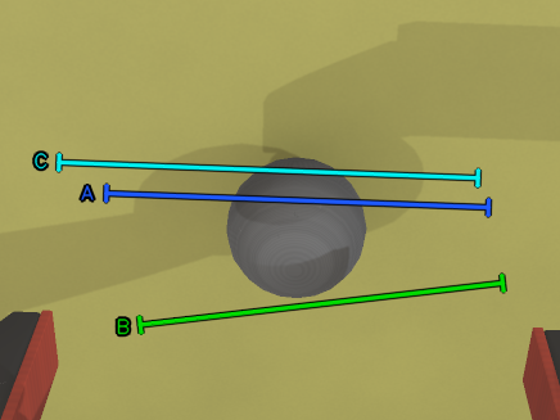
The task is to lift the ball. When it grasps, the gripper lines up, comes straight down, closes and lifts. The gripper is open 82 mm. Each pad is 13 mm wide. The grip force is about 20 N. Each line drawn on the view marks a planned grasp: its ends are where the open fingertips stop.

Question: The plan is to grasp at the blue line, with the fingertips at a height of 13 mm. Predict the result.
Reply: It's held firmly, and lifts cleanly.
